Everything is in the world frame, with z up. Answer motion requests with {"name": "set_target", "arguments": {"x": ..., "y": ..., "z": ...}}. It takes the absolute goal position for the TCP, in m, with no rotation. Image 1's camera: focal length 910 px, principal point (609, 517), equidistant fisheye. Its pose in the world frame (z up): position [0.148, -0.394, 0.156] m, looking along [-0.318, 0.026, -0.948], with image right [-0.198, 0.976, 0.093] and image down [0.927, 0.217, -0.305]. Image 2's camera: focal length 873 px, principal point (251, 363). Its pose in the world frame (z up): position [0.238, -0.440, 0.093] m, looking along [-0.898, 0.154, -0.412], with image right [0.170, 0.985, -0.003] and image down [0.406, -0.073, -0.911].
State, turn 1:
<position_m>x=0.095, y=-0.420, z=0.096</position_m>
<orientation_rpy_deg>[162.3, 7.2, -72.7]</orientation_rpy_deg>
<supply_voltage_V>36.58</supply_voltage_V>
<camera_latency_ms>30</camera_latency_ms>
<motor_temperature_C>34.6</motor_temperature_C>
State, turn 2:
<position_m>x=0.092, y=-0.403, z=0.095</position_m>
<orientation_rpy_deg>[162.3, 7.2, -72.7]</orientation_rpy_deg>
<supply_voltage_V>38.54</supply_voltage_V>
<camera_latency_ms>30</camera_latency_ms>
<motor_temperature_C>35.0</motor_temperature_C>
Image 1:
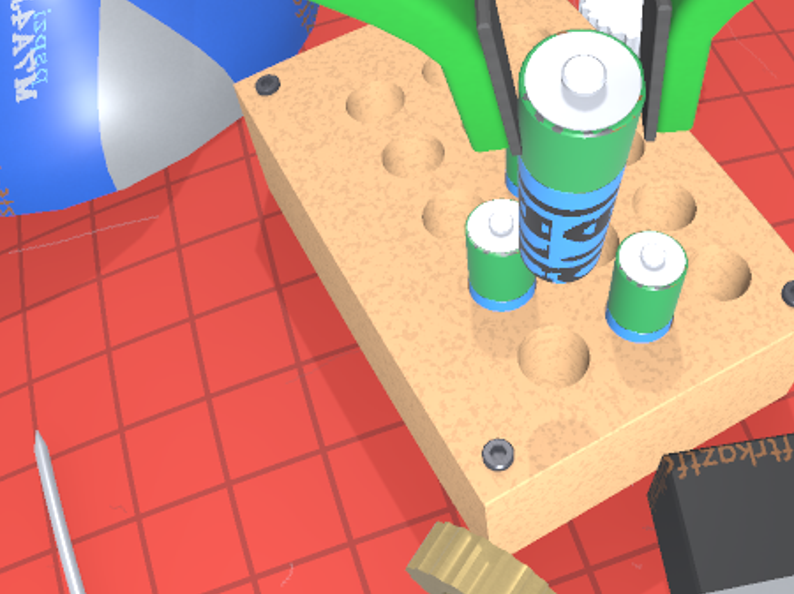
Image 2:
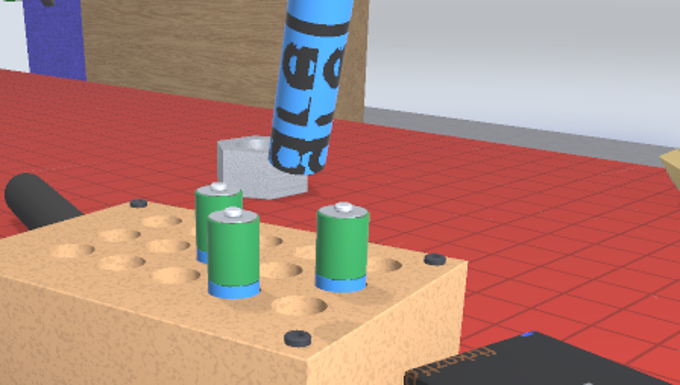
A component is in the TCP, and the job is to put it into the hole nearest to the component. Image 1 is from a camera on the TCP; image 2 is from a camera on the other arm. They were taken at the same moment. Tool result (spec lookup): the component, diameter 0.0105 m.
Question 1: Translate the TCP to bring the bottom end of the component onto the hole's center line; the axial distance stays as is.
{"name": "set_target", "arguments": {"x": 0.094, "y": -0.402, "z": 0.095}}
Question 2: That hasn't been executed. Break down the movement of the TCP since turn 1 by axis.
x=-0.003, y=0.017, z=-0.001
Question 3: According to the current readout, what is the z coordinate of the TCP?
0.095
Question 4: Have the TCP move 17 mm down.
{"name": "set_target", "arguments": {"x": 0.092, "y": -0.403, "z": 0.078}}
